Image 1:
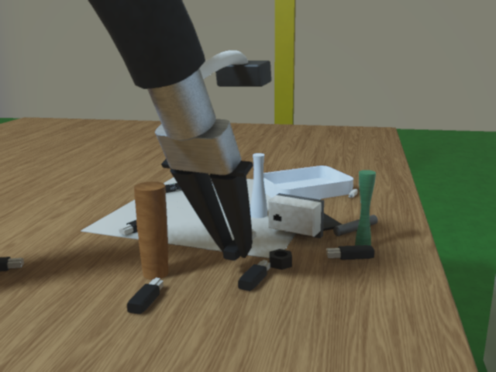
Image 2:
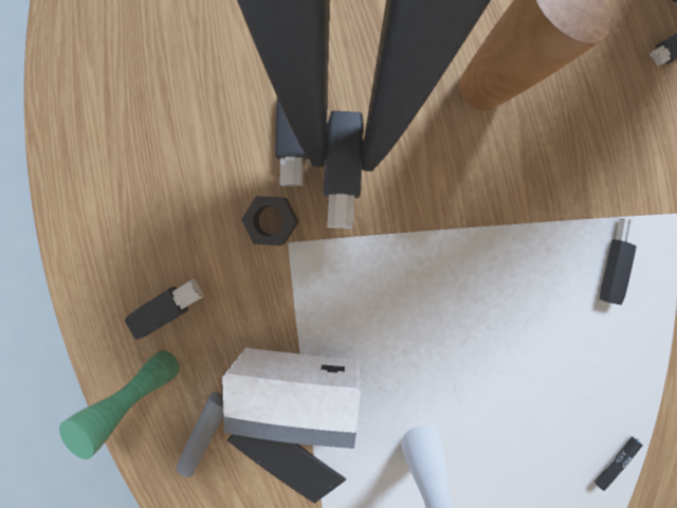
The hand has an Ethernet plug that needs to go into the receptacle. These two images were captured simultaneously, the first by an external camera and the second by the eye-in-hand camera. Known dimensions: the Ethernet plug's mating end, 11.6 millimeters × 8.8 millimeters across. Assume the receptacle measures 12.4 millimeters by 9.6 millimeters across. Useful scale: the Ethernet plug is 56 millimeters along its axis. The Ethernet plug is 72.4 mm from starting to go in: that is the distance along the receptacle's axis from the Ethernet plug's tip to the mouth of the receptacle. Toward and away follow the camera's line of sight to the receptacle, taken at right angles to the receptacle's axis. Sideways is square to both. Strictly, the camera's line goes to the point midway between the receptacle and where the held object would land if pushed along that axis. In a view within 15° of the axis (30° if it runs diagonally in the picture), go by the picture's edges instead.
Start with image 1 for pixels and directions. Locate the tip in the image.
(251, 233)
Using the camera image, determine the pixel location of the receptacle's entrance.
(277, 218)
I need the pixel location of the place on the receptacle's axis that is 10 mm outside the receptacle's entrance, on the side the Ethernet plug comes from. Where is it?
(273, 220)
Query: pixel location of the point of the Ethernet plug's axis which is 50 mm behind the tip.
(231, 253)
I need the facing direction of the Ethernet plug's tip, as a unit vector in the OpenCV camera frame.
[0.46, -0.38, 0.80]
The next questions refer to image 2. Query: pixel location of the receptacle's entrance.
(332, 368)
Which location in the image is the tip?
(339, 227)
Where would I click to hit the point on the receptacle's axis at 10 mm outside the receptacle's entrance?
(334, 350)
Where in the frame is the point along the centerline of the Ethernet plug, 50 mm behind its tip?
(345, 126)
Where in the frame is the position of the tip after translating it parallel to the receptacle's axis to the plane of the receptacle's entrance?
(328, 372)
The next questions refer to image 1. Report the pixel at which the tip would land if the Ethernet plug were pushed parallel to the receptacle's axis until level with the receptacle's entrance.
(278, 214)
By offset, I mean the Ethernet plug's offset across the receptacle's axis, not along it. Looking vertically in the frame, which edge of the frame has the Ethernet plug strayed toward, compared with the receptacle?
The top edge
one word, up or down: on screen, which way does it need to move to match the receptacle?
down
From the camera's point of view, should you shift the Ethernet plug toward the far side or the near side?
The far side
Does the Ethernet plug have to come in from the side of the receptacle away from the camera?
No
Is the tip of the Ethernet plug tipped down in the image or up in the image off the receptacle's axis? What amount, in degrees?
Up, 6°
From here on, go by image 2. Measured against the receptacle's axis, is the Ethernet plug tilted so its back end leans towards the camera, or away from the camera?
Away
